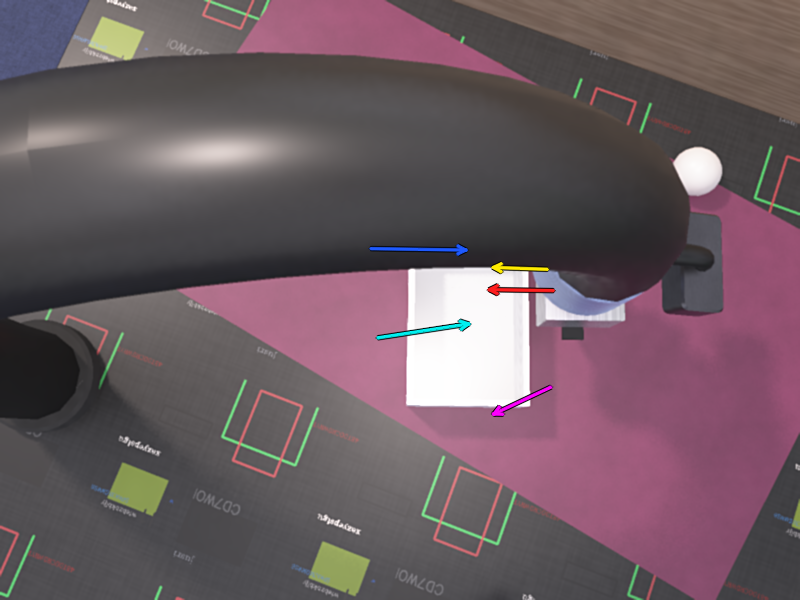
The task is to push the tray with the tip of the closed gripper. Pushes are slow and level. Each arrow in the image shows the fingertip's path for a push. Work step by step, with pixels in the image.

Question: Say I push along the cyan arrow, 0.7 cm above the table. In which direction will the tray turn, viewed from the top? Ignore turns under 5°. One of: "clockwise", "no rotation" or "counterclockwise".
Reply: Center of mass: (464, 322)
Path: (377, 337) to (468, 323)
The line of the push goes through the center of mass.
That leaves almost no lever to turn it.
Answer: no rotation
